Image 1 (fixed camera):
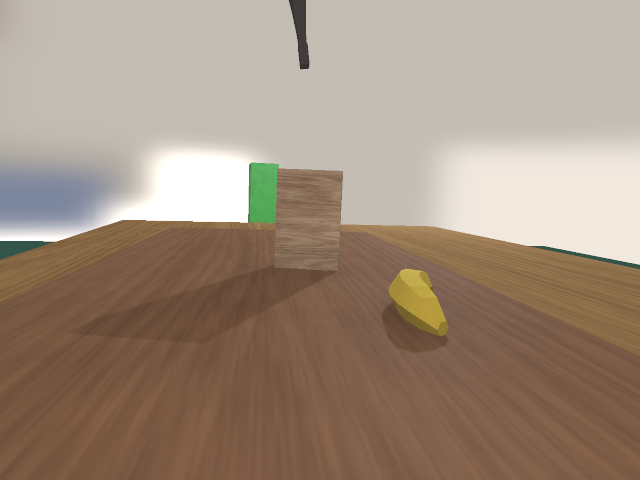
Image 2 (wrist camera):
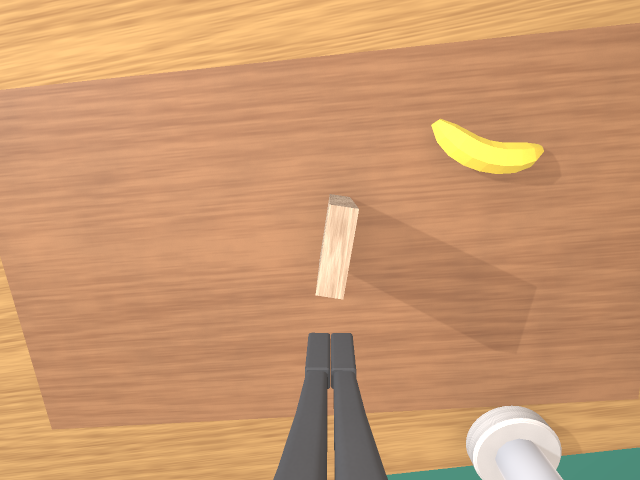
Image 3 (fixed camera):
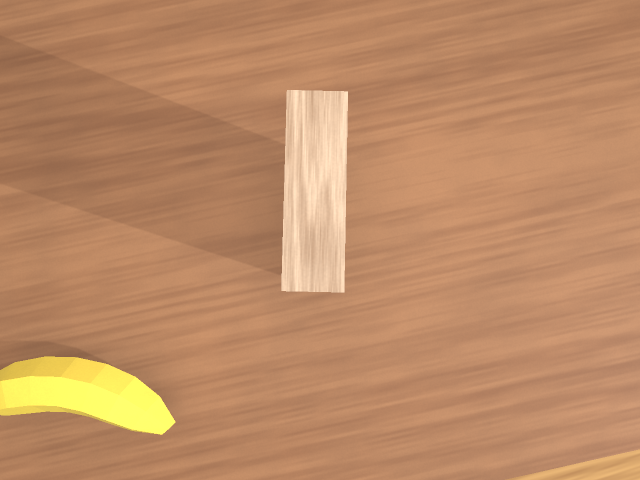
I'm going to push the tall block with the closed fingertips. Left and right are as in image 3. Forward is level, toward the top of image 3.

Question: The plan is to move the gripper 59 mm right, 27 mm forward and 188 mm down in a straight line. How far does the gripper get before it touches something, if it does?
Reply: All the way
